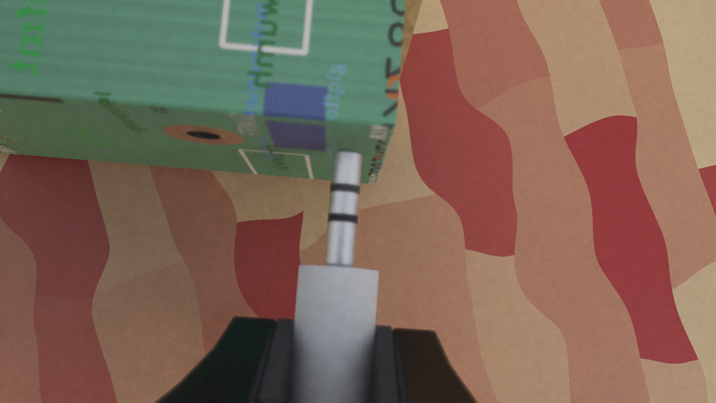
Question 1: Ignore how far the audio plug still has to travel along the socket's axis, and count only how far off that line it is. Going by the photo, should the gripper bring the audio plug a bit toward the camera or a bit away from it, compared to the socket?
A bit away from the camera, 5.1 mm.

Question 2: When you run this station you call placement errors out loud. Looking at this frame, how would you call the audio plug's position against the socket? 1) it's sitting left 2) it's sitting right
2

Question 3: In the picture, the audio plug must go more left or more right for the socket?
More left

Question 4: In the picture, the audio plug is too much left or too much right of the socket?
Too much right
